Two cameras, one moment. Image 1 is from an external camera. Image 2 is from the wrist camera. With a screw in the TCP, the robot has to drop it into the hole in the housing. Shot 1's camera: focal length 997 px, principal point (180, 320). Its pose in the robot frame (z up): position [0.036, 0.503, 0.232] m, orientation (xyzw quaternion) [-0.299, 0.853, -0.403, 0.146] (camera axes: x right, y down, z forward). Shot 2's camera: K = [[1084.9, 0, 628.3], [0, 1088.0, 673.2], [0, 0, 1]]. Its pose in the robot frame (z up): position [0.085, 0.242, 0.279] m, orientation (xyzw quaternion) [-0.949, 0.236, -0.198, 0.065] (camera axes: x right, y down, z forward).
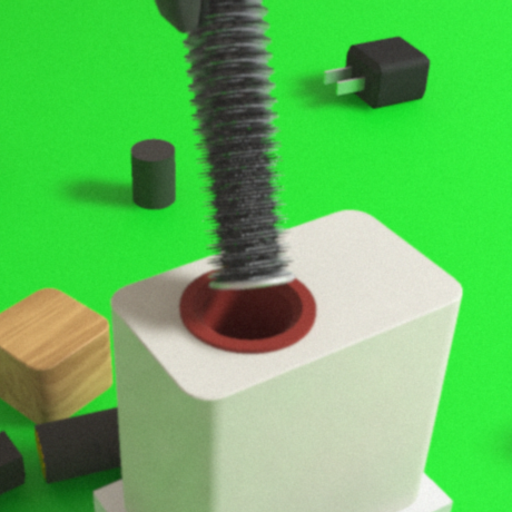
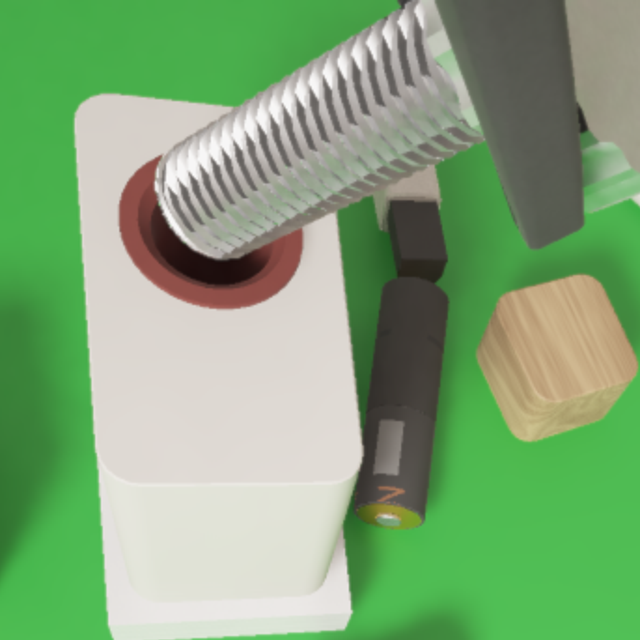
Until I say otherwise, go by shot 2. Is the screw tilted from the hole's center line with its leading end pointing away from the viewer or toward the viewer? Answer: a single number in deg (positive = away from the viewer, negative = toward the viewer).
10
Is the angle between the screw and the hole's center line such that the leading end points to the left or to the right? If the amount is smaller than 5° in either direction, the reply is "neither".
left
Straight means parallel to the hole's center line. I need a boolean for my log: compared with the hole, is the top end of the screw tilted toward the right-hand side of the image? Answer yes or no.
yes
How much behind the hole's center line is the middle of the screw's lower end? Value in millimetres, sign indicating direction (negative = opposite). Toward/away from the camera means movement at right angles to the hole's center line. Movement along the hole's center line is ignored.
-0.2
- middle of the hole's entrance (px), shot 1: (247, 304)
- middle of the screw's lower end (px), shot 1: (252, 284)
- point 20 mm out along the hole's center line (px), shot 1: (251, 232)
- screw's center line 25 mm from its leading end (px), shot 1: (240, 172)
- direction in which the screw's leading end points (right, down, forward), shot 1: [0.11, 0.99, 0.11]
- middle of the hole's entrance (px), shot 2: (213, 226)
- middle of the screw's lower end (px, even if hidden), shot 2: (205, 203)
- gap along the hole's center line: 6.7 mm
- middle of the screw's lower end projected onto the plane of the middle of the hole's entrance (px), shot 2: (205, 226)
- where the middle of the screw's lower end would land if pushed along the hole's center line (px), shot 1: (251, 307)
